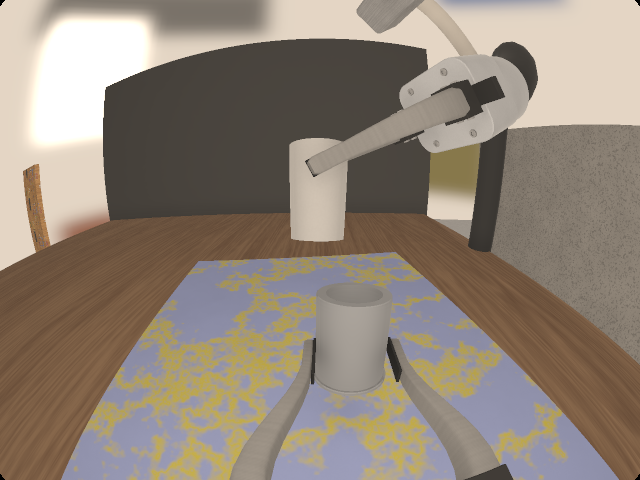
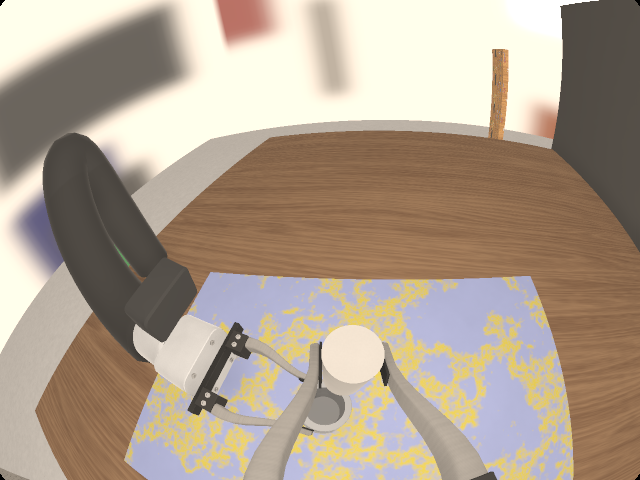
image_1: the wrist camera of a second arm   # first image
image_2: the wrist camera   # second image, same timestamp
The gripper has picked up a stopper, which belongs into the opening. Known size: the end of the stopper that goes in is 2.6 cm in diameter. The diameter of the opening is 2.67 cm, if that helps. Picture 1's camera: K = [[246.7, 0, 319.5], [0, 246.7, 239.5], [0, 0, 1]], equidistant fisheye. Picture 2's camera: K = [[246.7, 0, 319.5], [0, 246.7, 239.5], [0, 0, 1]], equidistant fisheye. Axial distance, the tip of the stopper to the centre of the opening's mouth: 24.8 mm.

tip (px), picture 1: (317, 238)
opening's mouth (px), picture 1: (354, 293)
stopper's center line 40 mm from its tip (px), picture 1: (318, 152)
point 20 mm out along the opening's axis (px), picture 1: (356, 250)
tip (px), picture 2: (343, 376)
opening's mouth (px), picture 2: (324, 406)
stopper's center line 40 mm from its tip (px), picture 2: (352, 355)
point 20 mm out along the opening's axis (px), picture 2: (325, 402)
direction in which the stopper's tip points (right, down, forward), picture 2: [-0.01, 0.71, 0.71]
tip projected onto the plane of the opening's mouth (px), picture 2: (340, 384)
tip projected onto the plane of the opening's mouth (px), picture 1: (316, 289)
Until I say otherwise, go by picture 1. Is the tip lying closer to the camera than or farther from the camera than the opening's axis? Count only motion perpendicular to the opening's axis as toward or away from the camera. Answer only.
farther
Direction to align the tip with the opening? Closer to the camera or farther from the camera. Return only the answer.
closer
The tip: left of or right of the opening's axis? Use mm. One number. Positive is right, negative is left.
-18
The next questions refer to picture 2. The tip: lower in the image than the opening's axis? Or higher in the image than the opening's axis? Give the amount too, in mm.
higher, 15 mm
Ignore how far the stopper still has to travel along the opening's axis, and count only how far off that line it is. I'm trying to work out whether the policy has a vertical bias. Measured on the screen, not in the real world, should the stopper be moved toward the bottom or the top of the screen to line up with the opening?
Bottom
